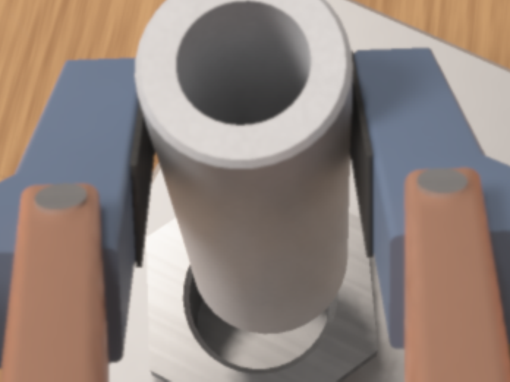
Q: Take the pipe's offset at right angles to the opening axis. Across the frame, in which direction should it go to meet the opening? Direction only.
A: left
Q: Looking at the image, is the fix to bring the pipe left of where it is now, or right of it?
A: The fix is to bring it left.
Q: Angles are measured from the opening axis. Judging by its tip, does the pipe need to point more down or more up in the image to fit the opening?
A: up
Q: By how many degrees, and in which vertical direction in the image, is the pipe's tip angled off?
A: 2.6° down
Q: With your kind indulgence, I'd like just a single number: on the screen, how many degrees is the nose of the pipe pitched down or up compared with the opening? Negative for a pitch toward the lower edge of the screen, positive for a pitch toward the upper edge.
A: -2.6°
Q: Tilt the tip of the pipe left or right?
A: Left
